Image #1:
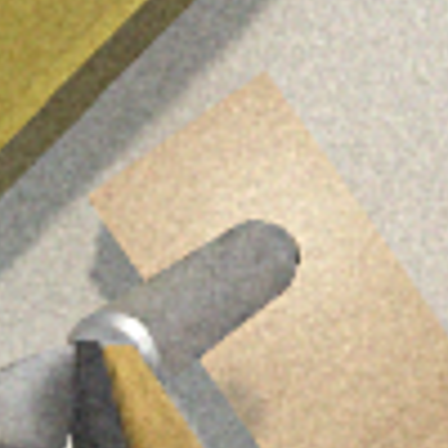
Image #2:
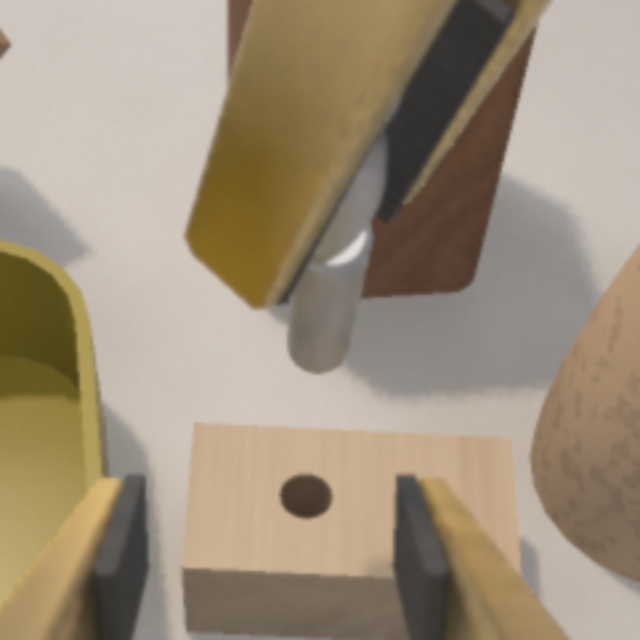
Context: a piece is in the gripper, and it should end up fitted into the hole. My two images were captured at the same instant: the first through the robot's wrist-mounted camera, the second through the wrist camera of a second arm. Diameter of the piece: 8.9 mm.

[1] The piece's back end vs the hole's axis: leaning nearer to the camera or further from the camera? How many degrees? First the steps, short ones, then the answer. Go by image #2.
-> If it were straight, the piece would be seen about 40° from end-on
It's seen about 18° from end-on
Its back end leans 40 - 18 = 22° nearer to the camera, so its leading end points further from the camera
Final answer: Nearer, 22 degrees
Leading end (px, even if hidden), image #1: (260, 258)
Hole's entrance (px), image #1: (265, 256)
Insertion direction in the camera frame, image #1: [0.21, -0.14, 0.97]
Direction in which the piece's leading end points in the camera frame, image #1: [0.49, -0.33, 0.81]
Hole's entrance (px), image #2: (306, 496)
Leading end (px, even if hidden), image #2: (317, 345)
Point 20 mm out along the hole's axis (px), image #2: (313, 426)
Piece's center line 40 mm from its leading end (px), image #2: (333, 234)
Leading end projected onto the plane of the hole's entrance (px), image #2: (303, 494)
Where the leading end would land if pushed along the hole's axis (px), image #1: (265, 251)
